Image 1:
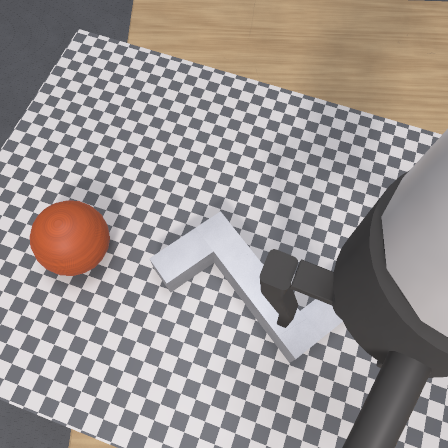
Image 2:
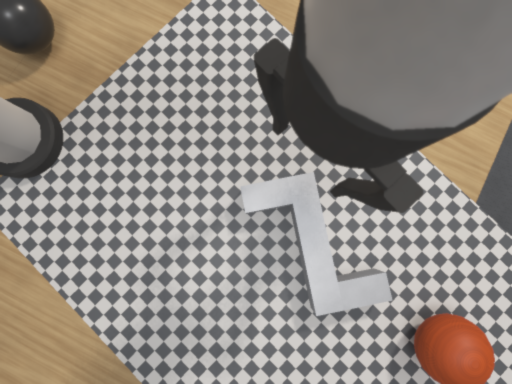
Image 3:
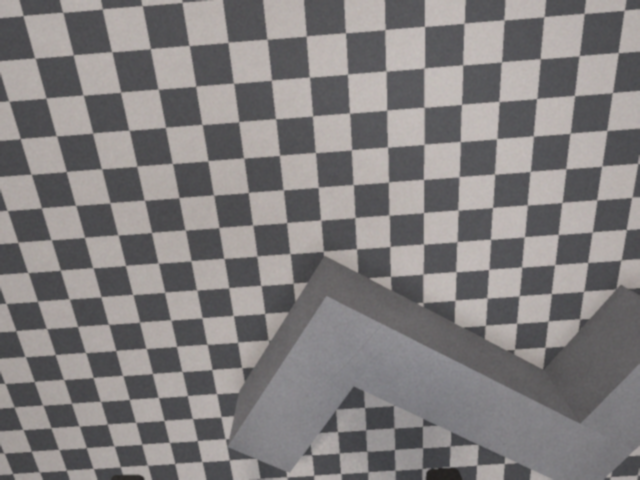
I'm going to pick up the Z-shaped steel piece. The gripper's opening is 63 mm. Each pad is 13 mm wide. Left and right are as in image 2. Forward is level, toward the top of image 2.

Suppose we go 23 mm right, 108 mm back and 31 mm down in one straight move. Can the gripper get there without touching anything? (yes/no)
yes
